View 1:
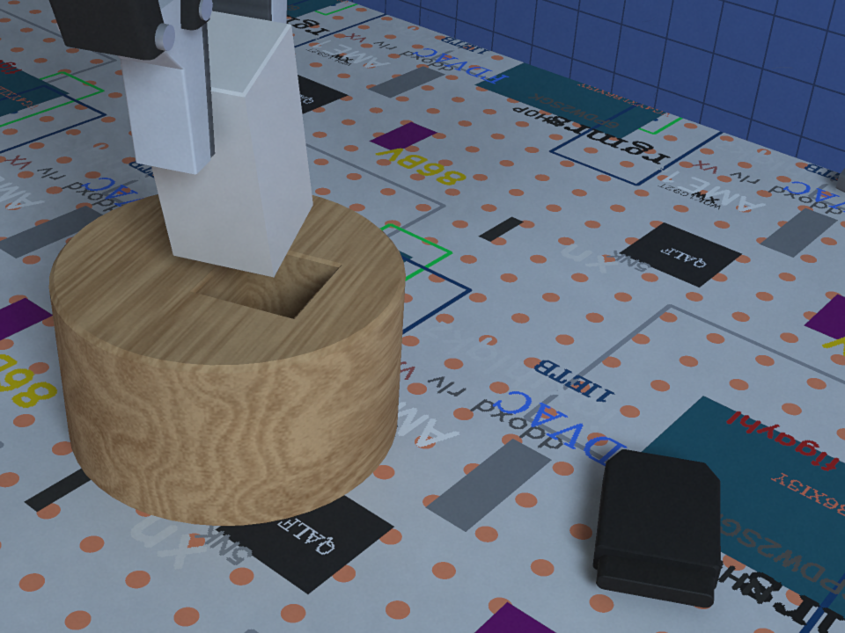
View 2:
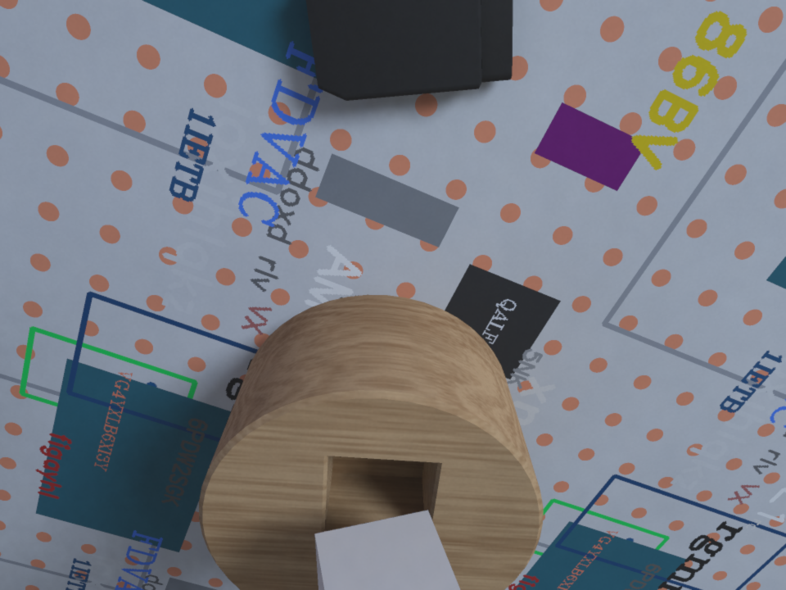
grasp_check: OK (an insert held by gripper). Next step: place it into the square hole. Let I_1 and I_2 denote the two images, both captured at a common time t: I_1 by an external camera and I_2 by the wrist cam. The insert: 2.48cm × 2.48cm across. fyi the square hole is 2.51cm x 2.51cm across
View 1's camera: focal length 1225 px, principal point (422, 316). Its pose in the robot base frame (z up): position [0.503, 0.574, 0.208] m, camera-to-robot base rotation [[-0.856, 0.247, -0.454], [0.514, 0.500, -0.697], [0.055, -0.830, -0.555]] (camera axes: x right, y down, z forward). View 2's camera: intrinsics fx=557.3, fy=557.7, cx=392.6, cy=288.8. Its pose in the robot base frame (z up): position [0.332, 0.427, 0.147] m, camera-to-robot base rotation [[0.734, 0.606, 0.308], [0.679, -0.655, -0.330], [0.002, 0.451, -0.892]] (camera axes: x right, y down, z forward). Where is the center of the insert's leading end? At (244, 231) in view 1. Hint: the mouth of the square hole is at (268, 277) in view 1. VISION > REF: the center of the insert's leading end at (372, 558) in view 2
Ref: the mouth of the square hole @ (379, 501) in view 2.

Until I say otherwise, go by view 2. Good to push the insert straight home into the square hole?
Not yet. Swing the insert's back end 15 deg left, pivoting on its tip. Roll it 4 deg clockwise, as seen from its back end. Move the insert 0.11 cm right and 0.63 cm to the near side. Then guide it straight in.

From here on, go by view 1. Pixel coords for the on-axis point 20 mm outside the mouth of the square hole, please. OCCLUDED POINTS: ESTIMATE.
(267, 202)

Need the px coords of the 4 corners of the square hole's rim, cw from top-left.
(194, 290), (246, 241), (338, 264), (292, 316)

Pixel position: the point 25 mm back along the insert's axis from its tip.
(230, 149)

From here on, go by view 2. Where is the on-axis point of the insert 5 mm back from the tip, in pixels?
(377, 578)

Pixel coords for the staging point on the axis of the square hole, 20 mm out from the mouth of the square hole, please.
(377, 579)

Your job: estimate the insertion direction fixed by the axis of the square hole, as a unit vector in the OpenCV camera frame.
[0.00, -0.45, 0.89]

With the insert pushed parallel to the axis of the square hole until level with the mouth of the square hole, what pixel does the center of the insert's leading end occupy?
(373, 520)

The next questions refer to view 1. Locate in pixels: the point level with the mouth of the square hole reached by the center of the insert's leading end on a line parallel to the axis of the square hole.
(245, 269)

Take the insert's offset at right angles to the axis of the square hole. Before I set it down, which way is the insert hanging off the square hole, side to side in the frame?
Left

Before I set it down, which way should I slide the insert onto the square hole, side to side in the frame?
Right
